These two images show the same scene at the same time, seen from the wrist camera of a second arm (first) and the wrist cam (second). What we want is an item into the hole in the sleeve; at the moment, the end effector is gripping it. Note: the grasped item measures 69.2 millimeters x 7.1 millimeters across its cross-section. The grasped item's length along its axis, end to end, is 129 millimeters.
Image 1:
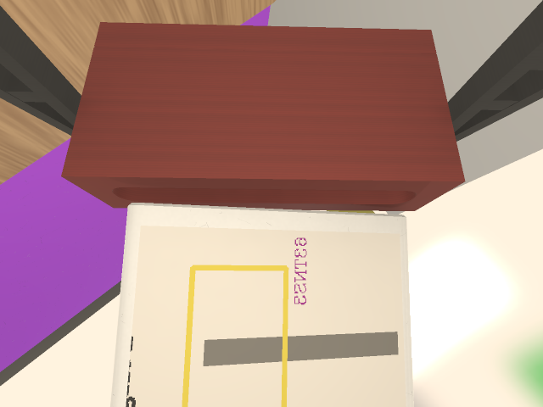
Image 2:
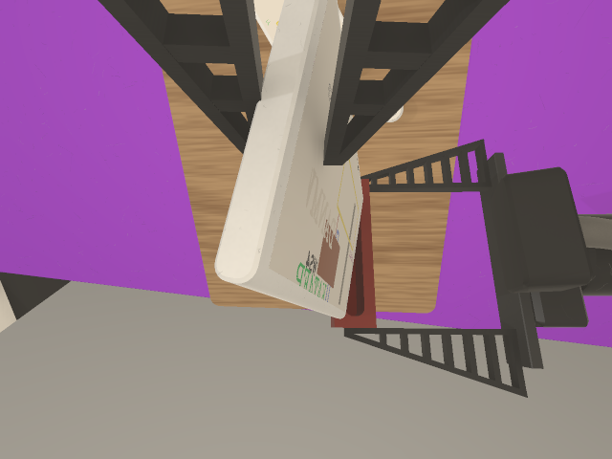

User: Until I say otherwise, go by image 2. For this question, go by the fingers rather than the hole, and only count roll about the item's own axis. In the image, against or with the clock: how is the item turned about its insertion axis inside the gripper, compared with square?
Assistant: with the clock
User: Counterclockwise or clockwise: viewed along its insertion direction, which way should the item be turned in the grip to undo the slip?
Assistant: It should be turned counterclockwise in the grip.
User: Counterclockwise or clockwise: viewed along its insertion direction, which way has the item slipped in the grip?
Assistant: It has slipped clockwise in the grip.
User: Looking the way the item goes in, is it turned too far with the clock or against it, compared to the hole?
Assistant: With it
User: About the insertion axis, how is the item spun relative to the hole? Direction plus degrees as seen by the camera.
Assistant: CW 10°
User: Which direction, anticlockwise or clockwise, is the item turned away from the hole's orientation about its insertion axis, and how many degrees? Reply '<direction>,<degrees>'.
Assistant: clockwise,10
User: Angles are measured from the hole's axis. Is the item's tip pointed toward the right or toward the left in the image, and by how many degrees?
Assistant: Toward the right, 11°
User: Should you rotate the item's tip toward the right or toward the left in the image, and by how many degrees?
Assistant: Toward the left, 11°
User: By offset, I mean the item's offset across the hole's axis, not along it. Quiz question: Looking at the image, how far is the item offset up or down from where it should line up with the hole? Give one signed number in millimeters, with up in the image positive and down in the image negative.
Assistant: -3.3 mm
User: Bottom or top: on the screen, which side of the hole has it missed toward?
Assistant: bottom
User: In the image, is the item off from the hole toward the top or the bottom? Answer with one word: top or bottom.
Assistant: bottom
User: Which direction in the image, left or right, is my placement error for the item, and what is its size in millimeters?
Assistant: Left, 2.8 mm
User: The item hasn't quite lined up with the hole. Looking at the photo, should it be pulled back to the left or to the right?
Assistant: It should be pulled back to the right.
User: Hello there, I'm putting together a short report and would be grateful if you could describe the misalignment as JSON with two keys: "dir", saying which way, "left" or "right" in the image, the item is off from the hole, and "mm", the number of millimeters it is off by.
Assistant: {"dir": "left", "mm": 2.8}
